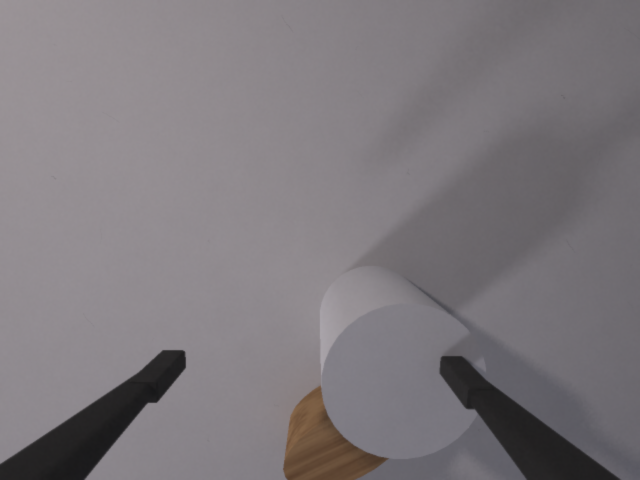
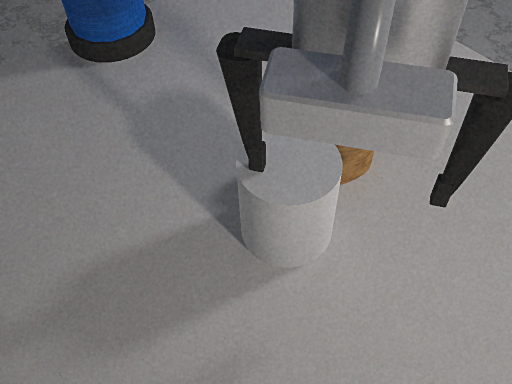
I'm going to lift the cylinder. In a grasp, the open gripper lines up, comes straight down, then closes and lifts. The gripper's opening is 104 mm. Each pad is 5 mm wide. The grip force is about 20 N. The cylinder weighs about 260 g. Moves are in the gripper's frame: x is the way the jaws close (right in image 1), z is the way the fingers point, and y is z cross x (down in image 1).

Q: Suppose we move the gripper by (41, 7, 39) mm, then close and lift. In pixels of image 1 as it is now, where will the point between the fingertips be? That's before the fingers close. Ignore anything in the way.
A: (388, 338)

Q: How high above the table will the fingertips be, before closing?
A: 38 mm

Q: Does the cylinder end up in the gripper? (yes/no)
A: yes

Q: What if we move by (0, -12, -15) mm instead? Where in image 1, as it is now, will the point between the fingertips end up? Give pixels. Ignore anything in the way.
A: (313, 352)

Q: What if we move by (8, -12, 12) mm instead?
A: (333, 322)

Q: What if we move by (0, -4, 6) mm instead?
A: (313, 346)

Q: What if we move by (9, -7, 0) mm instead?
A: (336, 346)
